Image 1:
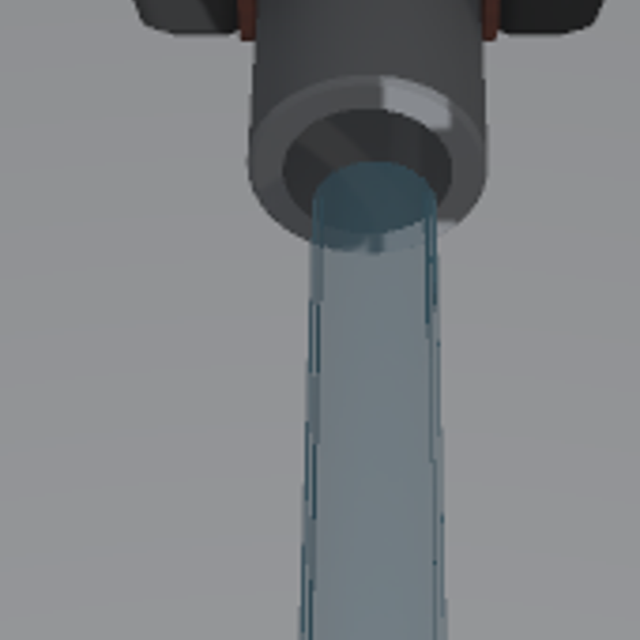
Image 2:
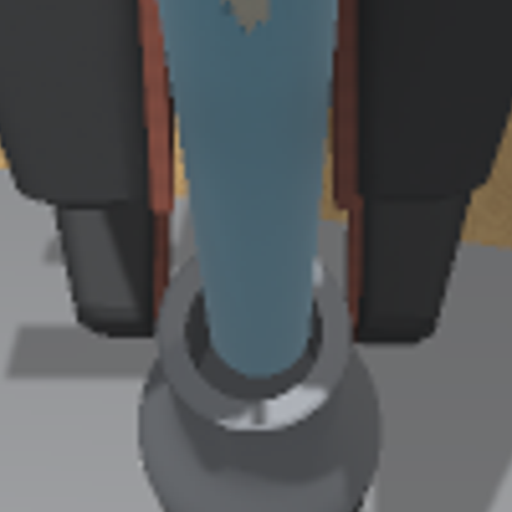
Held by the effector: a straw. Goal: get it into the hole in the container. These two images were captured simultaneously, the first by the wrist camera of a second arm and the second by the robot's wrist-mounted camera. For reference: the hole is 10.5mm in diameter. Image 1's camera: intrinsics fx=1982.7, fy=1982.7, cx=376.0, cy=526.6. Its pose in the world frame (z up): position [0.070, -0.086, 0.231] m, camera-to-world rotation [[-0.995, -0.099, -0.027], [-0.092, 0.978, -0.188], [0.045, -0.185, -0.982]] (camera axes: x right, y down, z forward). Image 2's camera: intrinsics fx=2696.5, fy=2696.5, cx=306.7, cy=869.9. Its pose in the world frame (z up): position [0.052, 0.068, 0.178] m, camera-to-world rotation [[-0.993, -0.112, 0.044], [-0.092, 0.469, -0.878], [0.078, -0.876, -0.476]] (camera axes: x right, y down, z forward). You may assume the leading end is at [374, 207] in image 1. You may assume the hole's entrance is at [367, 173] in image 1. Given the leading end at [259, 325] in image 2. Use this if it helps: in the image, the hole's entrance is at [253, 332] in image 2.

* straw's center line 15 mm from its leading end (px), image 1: [373, 397]
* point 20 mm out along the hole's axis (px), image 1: [365, 425]
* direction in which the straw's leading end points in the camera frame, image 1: [0.00, -0.80, 0.59]
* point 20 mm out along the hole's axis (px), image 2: [251, 287]
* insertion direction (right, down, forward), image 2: [-0.01, -0.05, 1.00]
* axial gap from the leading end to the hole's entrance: 3.0 mm
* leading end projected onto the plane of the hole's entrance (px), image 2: [259, 332]
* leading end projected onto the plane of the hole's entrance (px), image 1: [374, 172]
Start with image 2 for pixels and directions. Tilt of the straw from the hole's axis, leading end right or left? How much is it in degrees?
0.1° left
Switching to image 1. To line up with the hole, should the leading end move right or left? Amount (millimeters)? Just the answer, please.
0.4 mm left
